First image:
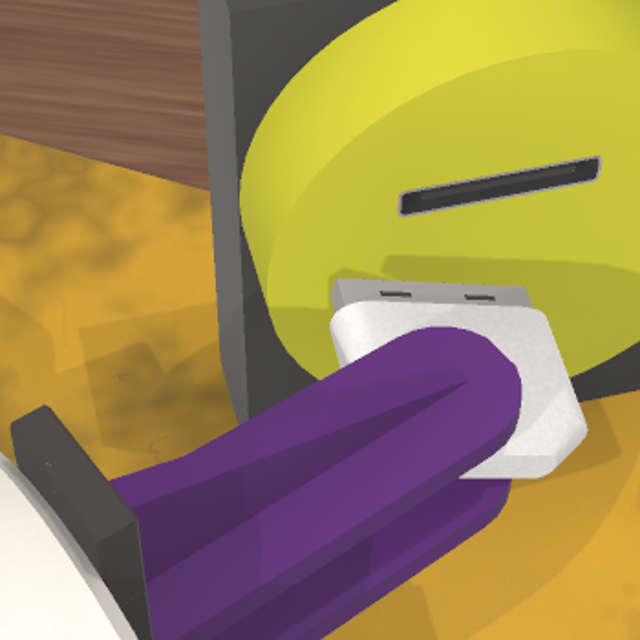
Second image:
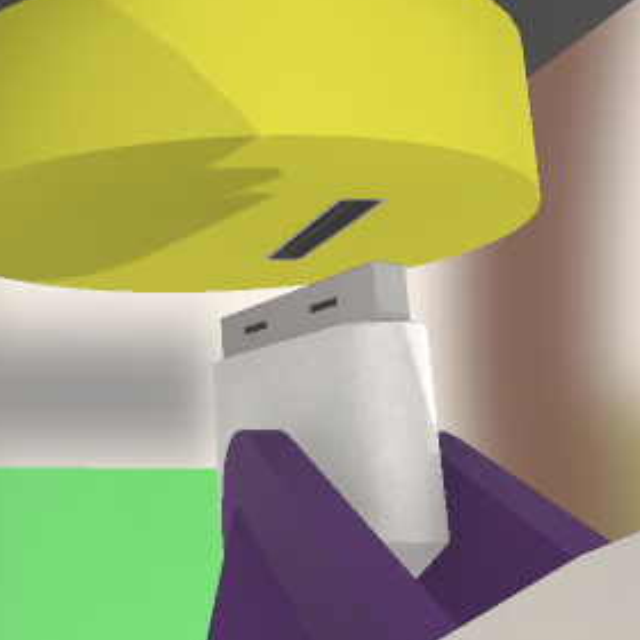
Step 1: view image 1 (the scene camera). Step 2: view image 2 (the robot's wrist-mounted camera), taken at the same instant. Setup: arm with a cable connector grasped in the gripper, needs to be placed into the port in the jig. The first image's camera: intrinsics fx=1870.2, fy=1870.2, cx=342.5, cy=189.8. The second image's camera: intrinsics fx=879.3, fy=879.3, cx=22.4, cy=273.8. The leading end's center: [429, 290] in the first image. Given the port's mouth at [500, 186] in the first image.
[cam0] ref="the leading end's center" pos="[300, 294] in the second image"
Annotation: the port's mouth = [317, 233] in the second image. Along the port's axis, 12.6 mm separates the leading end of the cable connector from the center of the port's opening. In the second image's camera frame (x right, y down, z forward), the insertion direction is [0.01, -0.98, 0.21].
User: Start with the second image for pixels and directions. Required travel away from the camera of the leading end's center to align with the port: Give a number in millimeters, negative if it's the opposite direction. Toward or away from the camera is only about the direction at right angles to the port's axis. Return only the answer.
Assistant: 18.0
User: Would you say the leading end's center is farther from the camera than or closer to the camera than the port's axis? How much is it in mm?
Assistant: closer, 18.0 mm
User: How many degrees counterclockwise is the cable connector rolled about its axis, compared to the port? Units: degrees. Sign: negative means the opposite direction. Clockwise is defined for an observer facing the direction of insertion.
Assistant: -17
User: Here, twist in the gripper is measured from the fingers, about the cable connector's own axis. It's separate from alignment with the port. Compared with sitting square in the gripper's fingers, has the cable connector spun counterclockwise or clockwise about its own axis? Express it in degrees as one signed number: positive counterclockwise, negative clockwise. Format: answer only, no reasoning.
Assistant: -17
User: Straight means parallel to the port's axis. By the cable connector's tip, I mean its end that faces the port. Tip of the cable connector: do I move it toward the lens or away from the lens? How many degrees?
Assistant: Toward the lens, 2°
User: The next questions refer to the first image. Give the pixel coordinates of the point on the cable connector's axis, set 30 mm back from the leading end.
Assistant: [475, 432]
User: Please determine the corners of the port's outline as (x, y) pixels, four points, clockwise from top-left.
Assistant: [401, 193], [599, 157], [596, 178], [400, 215]
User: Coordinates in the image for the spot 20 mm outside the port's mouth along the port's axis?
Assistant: [538, 271]
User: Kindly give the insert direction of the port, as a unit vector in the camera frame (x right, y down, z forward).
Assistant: [-0.25, -0.70, 0.67]
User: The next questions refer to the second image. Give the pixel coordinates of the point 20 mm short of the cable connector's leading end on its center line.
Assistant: [312, 447]
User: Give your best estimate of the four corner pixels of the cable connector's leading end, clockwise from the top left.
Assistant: [219, 318], [373, 260], [406, 263], [246, 320]
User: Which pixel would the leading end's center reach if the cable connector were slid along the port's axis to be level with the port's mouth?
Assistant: [295, 202]
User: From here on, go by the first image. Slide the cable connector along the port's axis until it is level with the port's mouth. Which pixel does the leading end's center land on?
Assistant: [408, 236]
